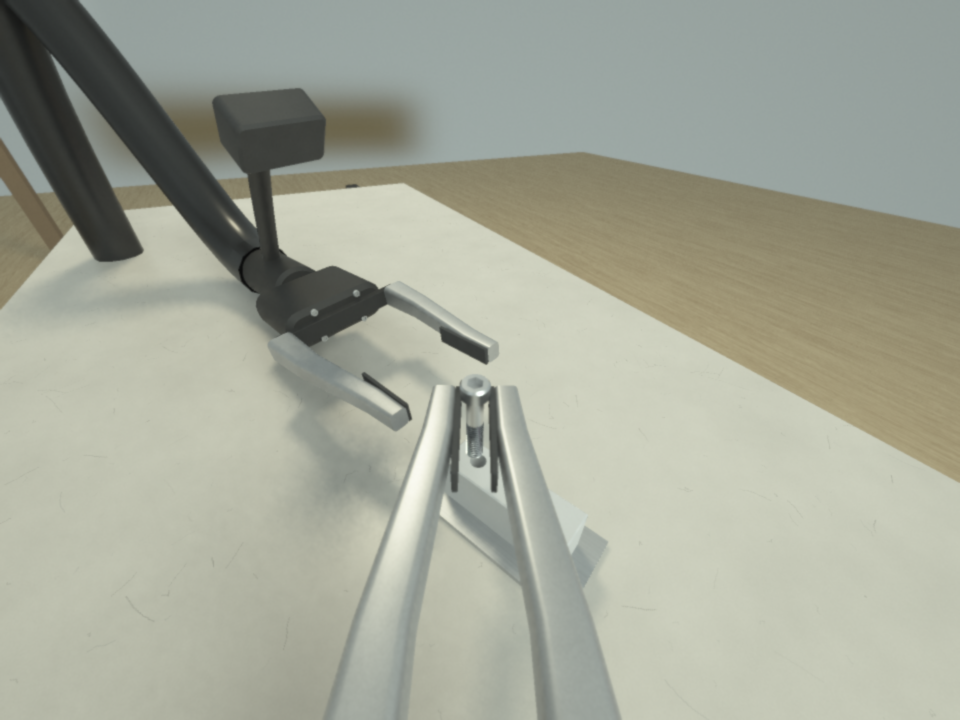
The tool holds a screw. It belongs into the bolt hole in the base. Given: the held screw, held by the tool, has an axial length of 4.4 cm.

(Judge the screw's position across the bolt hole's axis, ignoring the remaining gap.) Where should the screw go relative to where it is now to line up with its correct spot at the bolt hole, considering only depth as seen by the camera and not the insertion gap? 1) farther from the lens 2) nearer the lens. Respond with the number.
1
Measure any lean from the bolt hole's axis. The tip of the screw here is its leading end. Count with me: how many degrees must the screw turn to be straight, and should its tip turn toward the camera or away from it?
2 degrees, toward the camera.
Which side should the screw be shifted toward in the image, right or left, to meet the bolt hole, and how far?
Right, 2.0 mm
